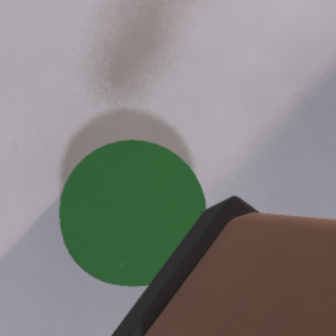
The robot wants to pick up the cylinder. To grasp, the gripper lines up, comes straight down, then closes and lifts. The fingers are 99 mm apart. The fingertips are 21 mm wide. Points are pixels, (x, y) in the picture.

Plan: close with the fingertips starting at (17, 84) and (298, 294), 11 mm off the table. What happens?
It's held firmly, and lifts cleanly.
